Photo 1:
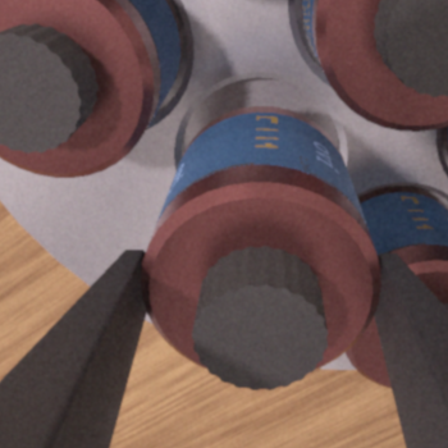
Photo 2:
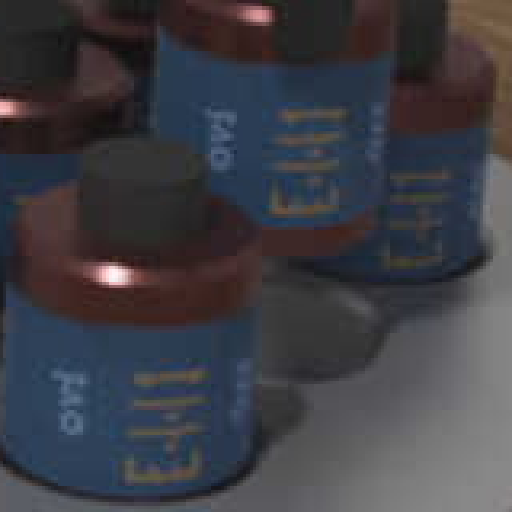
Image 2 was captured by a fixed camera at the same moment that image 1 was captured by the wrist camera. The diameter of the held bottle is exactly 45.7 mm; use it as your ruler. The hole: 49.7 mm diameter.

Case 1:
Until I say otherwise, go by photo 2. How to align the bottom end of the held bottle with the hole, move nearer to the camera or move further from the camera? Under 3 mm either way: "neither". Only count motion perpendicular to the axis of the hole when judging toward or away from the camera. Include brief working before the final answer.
Photo 2: leading end at [260, 217], hole at [258, 325]
Photo 1: leading end at [262, 187], hole at [260, 160]
Let g be the gap along the axis, d the offset away from photo 2's camera, and s the offset to the right in photo 2
s ≈ -1.4 mm
In photo 2 it looks 21.1 mm out along the axis: 0.91 g + 0.42 d = 21.1
In photo 1 it looks 0.5 mm across the axis (right is positive): 0.98 d - 0.22 s = 0.5
Solving: g = 23.1 mm, d = 0.2 mm
Answer: neither
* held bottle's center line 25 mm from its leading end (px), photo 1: [261, 232]
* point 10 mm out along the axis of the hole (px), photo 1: [260, 172]
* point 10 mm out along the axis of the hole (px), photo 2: [262, 279]
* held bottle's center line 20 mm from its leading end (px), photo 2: [268, 123]
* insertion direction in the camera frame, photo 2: [-0.07, 0.94, 0.34]
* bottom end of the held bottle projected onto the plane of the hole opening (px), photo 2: [251, 324]
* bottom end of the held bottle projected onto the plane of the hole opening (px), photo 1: [262, 156]
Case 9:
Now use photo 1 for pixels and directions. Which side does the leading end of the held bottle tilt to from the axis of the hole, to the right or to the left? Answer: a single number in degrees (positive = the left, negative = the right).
0
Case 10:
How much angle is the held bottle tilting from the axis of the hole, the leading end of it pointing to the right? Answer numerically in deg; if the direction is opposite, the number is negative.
0
